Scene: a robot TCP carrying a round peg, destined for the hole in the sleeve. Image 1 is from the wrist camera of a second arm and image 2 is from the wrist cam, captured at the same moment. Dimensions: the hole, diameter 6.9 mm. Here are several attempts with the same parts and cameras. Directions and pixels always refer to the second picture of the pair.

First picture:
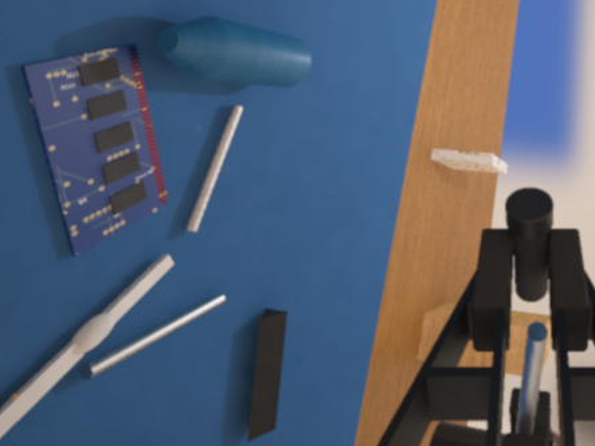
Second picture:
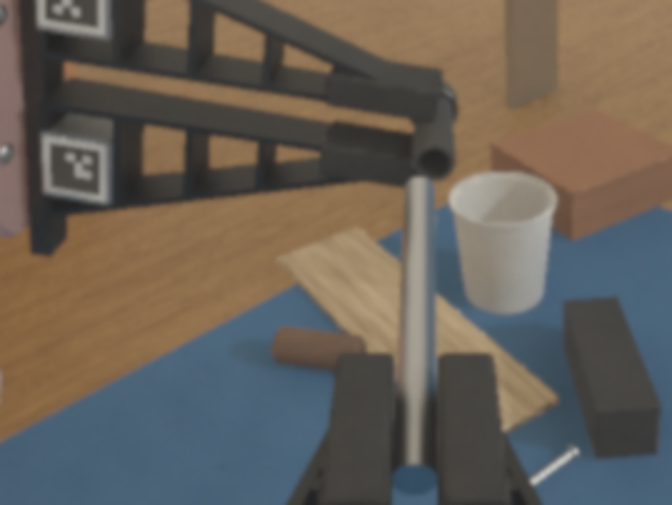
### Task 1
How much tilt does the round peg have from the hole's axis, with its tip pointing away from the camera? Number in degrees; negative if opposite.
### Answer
-5
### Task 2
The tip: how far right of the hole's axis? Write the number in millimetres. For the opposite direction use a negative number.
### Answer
-3.1

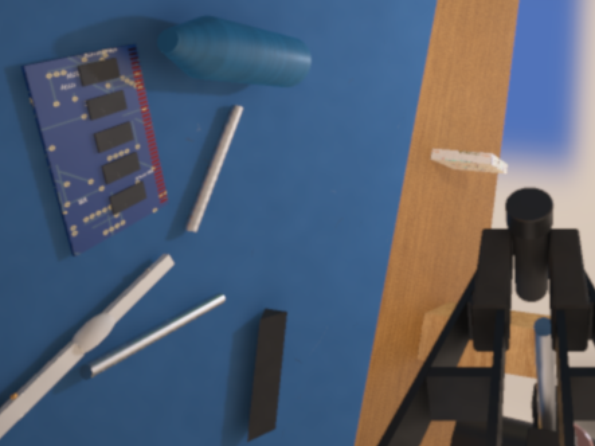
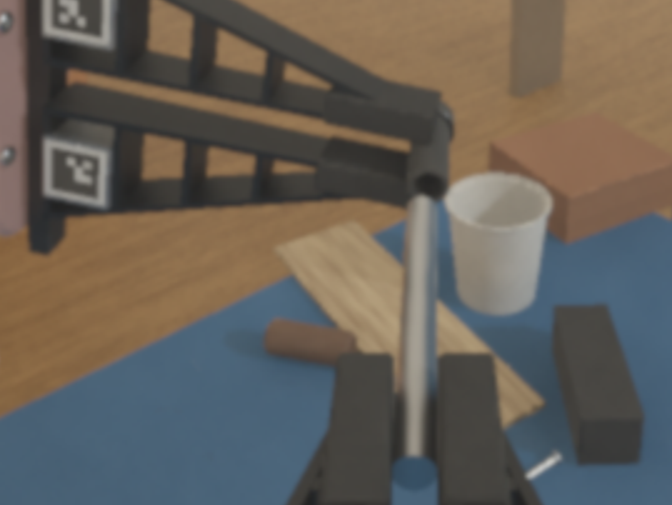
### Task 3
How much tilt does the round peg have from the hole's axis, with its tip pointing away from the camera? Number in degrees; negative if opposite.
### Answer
1
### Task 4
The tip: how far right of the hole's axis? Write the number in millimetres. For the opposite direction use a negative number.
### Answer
-1.2

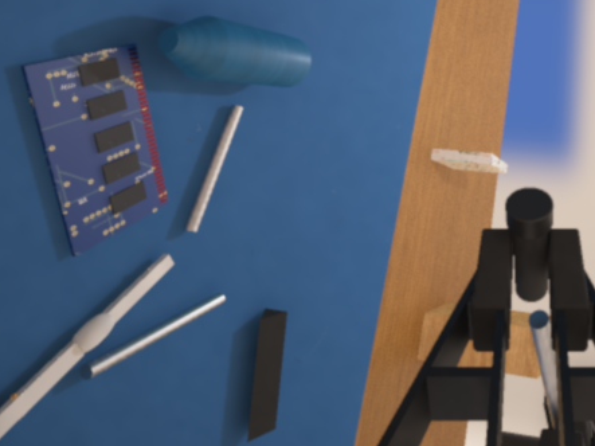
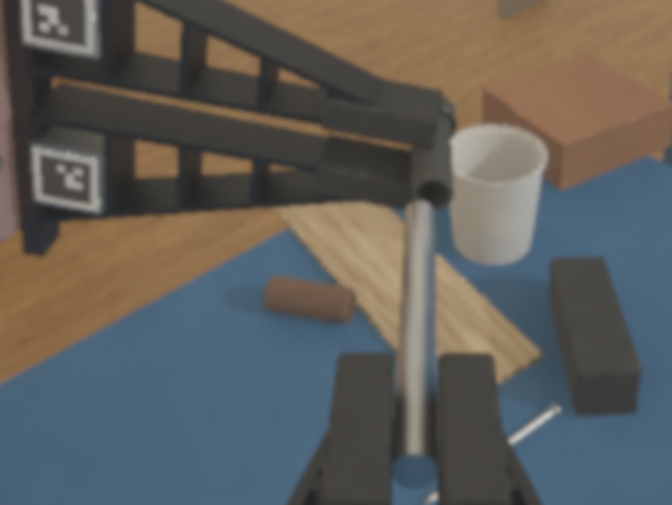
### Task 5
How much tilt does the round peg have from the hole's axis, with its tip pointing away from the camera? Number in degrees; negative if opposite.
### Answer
8
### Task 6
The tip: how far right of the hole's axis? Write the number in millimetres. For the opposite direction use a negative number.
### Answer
-2.5

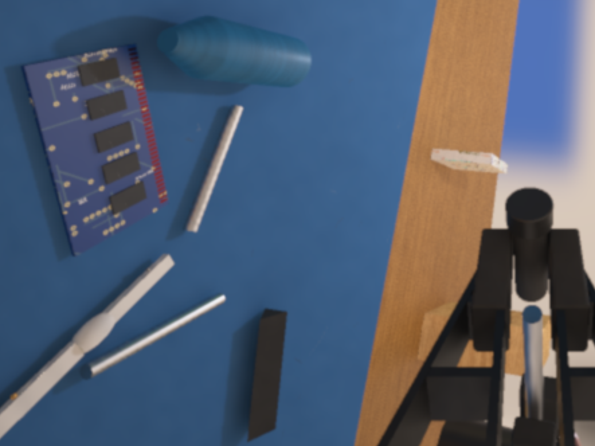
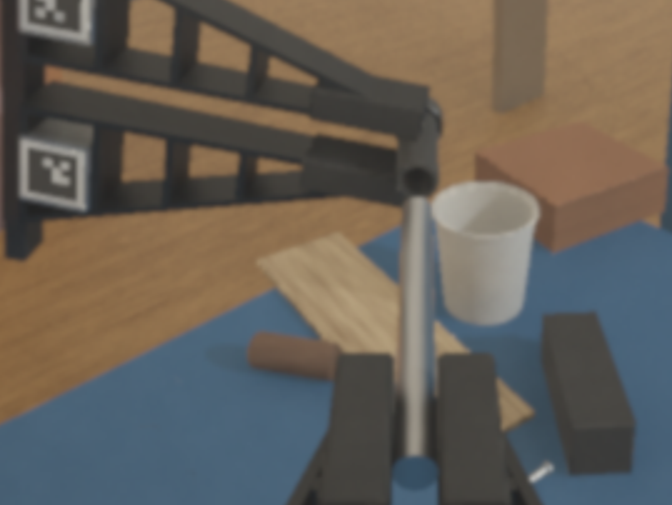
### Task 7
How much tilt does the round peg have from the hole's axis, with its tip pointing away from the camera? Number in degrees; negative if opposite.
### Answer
0
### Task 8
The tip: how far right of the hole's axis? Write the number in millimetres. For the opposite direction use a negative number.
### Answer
-0.1

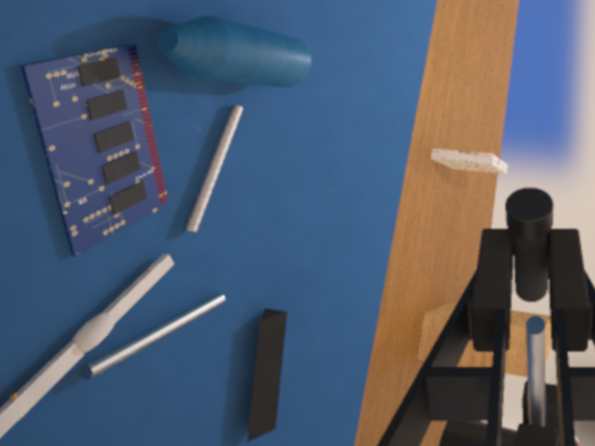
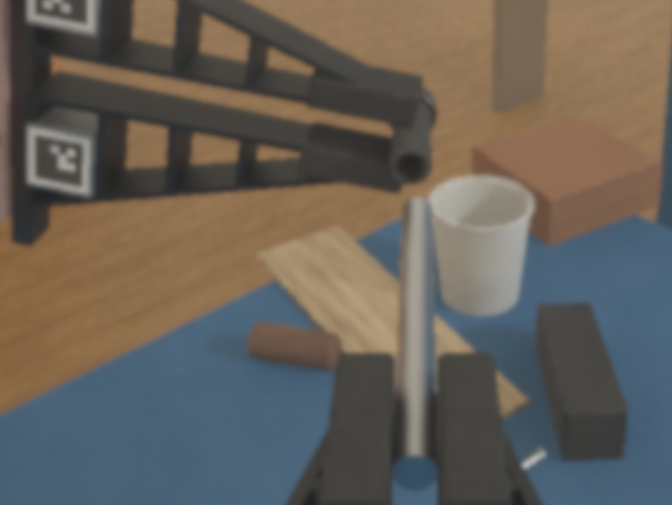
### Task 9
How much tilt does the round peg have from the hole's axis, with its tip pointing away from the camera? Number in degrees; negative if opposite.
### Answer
0
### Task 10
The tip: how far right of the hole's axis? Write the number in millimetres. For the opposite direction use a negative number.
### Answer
1.6

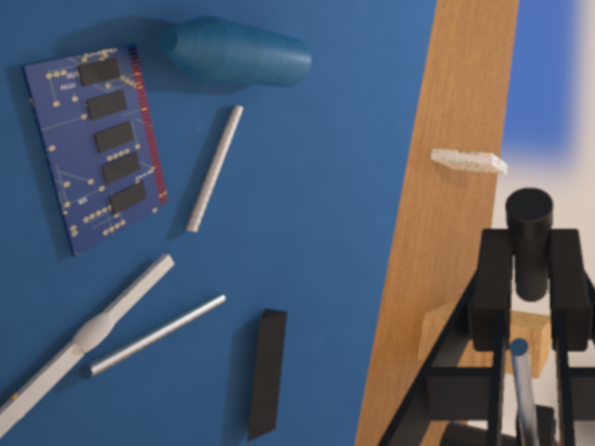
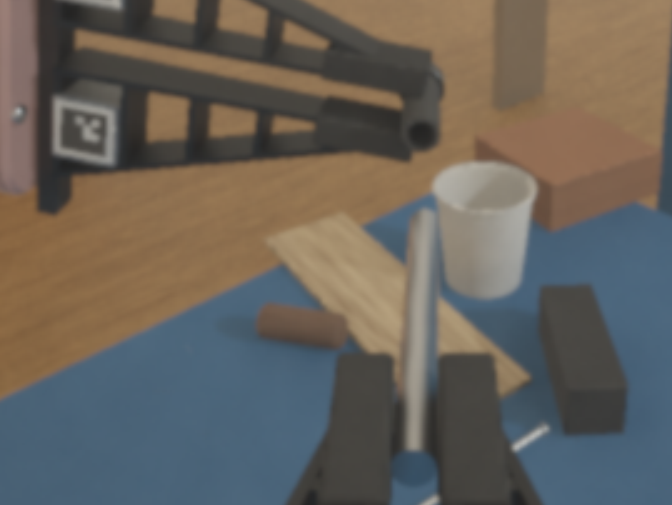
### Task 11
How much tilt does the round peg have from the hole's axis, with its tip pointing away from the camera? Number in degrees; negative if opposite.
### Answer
3
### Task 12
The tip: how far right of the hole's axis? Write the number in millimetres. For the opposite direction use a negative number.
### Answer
0.8
